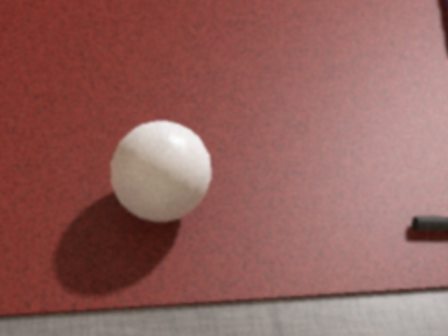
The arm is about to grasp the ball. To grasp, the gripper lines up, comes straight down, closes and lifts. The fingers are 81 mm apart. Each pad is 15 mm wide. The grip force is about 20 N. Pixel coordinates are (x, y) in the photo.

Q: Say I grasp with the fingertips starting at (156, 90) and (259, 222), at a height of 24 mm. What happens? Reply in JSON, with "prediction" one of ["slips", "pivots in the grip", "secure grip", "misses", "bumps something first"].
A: {"prediction": "slips"}
